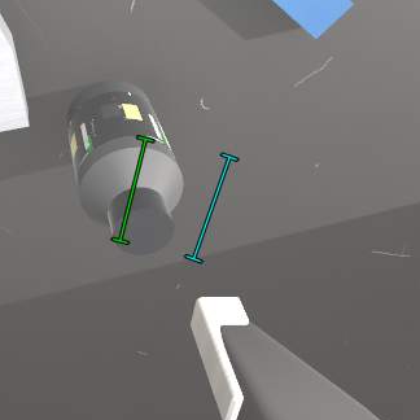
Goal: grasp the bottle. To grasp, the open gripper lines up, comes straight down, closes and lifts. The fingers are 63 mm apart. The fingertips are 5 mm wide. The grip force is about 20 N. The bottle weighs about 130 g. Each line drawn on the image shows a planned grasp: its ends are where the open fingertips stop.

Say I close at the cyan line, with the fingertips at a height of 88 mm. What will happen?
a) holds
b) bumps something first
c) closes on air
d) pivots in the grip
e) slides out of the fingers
c
